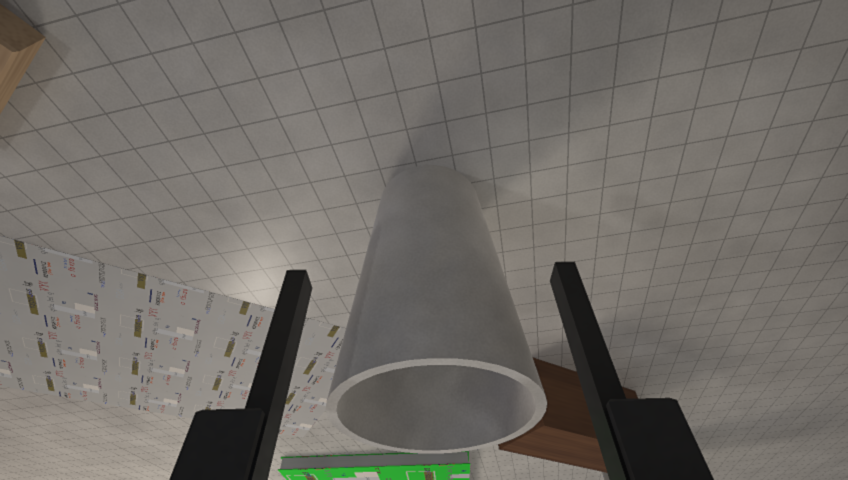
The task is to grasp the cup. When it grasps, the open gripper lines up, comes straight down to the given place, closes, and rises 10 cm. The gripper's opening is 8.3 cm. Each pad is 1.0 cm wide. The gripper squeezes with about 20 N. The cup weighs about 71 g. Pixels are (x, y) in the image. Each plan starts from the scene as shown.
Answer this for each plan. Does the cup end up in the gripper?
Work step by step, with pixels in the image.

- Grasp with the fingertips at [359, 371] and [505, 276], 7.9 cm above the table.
Way in: clear.
The fingers overlap it by 3.1 cm from their tips.
Width at the pads: 7.1 cm
Once gripped, the pads press on it head-on.
Weight: about 71 g
Center of mass: [431, 284], 0.5 cm horizontally from the middle of where it's gripped
The pads can hold that.
Answer: Yes.

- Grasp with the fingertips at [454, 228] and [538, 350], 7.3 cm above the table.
Way in: clear.
The fingers overlap it by 3.7 cm from their tips.
They meet a corner or a slope.
That's too steep for friction to hold.
Answer: No.

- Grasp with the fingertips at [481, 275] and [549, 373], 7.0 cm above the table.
Way in: a finger hits the cup at [507, 371].
Answer: No.

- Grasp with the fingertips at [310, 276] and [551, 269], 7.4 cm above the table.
Way in: clear.
The fingers overlap it by 3.5 cm from their tips.
They meet a corner or a slope.
That's too steep for friction to hold.
Answer: No.

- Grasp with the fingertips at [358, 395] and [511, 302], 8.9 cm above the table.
Way in: clear.
The fingers overlap it by 2.0 cm from their tips.
Width at the pads: 7.1 cm
Once gripped, the pads press on it head-on.
Weight: about 71 g
Center of mass: [431, 284], 0.5 cm horizontally from the middle of where it's gripped
The pads can hold that.
Answer: Yes.

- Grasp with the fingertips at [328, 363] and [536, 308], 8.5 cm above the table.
Way in: clear.
The fingers overlap it by 2.5 cm from their tips.
Width at the pads: 7.1 cm
Once gripped, the pads press on it head-on.
Weight: about 71 g
Center of mass: [431, 284], 0.9 cm horizontally from the middle of where it's gripped
The pads can hold that.
Answer: Yes.

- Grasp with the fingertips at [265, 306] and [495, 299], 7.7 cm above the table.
Way in: a finger hits the cup at [514, 378].
Answer: No.

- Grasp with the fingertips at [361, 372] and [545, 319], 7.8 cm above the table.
Way in: clear.
The fingers overlap it by 3.2 cm from their tips.
Width at the pads: 6.9 cm
Once gripped, the pads press on it about 5° from head-on.
Weight: about 71 g
Center of mass: [431, 284], 1.2 cm horizontally from the middle of where it's gripped
The pads can hold that.
Answer: Yes.
